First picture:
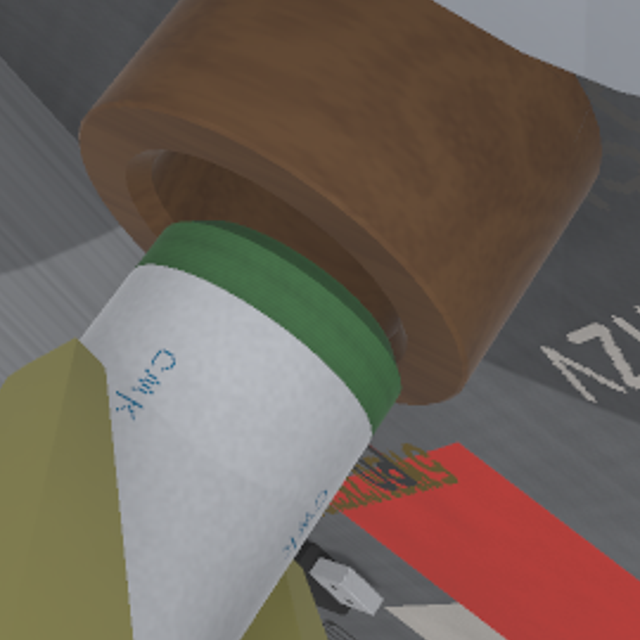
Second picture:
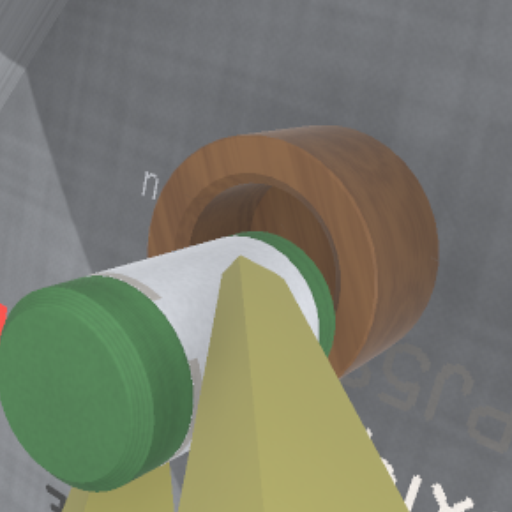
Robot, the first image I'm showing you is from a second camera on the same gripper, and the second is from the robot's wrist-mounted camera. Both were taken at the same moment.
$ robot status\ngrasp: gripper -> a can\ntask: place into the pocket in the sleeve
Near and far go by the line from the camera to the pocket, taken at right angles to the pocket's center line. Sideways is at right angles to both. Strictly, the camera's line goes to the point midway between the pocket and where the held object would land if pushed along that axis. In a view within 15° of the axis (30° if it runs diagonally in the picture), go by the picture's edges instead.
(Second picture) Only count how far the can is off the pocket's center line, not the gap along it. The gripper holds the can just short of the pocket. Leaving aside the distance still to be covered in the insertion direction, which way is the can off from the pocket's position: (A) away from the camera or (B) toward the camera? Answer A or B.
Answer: B
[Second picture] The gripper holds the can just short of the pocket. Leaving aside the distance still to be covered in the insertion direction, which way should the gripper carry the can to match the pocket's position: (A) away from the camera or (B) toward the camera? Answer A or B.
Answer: A
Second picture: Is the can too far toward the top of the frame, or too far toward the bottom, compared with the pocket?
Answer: Too far toward the bottom
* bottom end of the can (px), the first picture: (289, 298)
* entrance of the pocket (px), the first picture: (260, 263)
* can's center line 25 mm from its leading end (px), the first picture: (132, 519)
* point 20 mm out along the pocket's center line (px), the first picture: (142, 426)
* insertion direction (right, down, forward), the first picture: [0.58, -0.74, 0.34]
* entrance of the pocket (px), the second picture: (252, 271)
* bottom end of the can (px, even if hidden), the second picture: (268, 310)
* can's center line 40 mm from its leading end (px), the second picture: (98, 380)
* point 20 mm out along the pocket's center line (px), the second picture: (178, 297)
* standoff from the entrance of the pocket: 3 mm
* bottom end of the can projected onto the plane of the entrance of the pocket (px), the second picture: (279, 305)
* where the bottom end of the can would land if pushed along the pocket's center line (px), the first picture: (308, 270)
